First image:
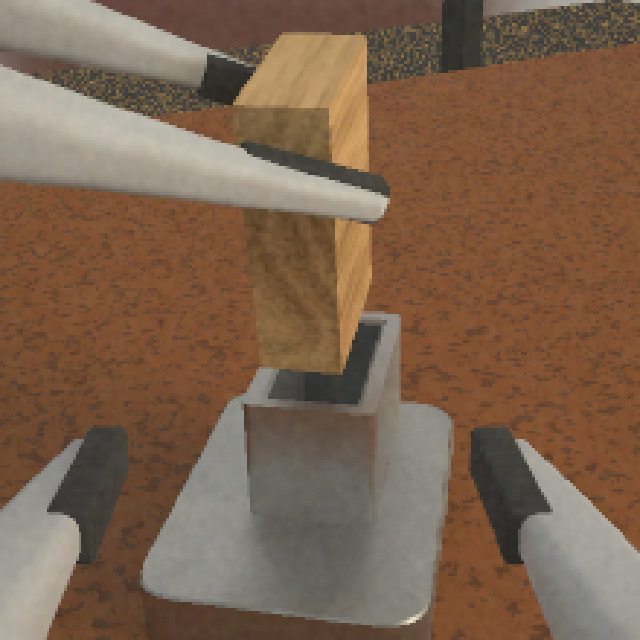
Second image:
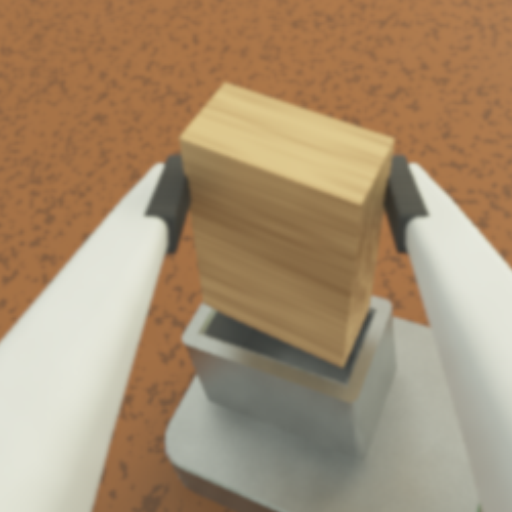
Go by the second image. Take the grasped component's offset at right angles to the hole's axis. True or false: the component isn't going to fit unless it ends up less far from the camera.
False
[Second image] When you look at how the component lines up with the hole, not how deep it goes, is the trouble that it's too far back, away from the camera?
No
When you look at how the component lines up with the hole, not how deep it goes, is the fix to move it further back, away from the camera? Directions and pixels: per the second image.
Yes
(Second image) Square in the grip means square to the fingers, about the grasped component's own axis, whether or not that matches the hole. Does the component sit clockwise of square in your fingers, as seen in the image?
Yes
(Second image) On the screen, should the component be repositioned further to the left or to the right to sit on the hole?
It should be repositioned further to the left.
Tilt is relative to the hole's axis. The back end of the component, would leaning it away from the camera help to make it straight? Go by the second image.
Yes
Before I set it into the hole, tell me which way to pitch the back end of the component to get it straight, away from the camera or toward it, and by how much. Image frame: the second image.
Away from the camera by 5.5°
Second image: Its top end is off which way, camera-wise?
Toward the camera.
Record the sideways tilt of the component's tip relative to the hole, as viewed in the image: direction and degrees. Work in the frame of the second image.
Left, 7.2°
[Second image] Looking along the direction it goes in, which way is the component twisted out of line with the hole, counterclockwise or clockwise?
It's twisted 1.6° clockwise out of line.
